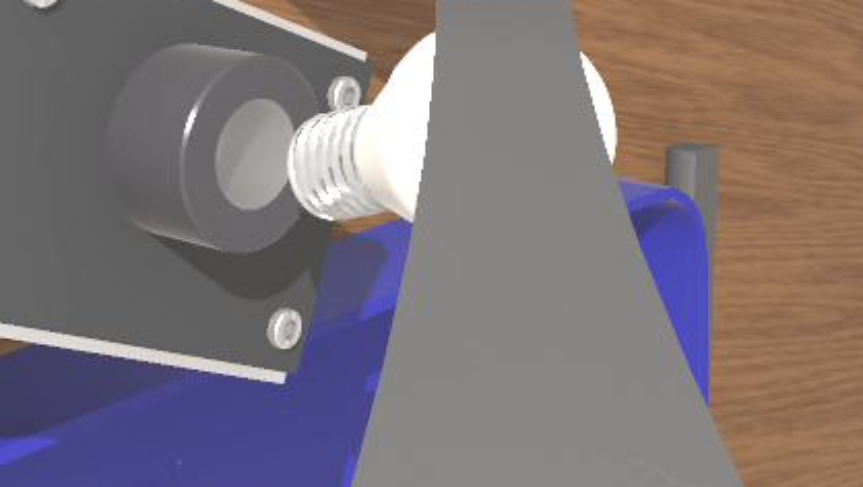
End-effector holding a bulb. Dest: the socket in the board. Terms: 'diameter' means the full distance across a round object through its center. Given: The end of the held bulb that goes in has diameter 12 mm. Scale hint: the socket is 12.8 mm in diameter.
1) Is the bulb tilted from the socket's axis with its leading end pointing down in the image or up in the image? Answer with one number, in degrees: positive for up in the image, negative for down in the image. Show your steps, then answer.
Leading end at (326, 167)
10 mm back along its center line: (386, 156)
If it were straight, that would be at (394, 181)
The difference has a component of 22.9 px up in the image
At about 9.43 px/mm, that's 22.9 / 9.43 = 2.4 mm
Its tail end leans asin(2.4 / 10) = 14° that way, so its leading end points down in the image
Final answer: -14
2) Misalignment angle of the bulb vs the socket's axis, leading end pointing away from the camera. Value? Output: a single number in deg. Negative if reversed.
10
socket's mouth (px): (256, 154)
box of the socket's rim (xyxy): [215, 99, 295, 209]
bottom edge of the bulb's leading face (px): (323, 219)
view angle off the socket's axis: 46 deg
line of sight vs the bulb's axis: 40 deg
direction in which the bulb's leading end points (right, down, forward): [-0.68, 0.21, 0.70]
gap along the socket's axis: 11.3 mm
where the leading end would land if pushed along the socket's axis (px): (254, 153)
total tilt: 17 deg
